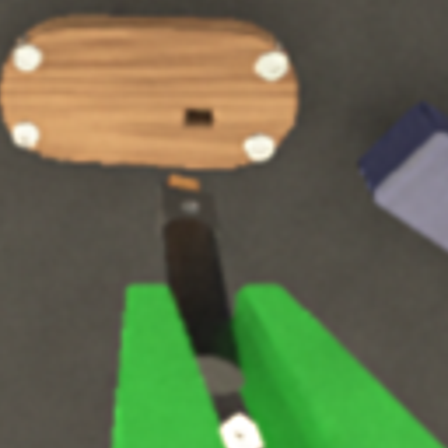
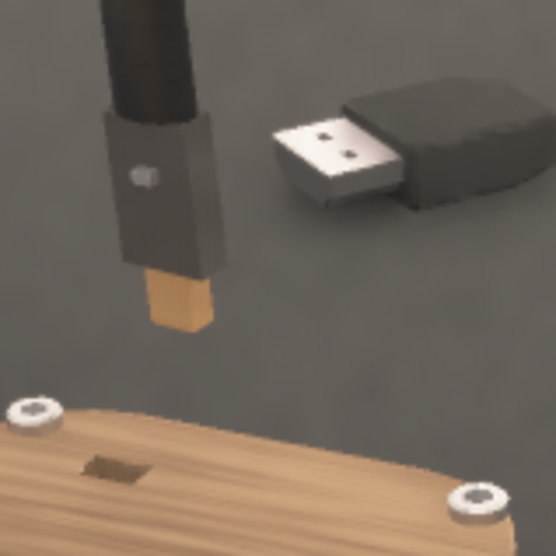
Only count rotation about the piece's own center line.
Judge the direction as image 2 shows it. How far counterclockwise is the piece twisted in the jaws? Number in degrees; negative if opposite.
-10.1
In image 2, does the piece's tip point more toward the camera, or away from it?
Away
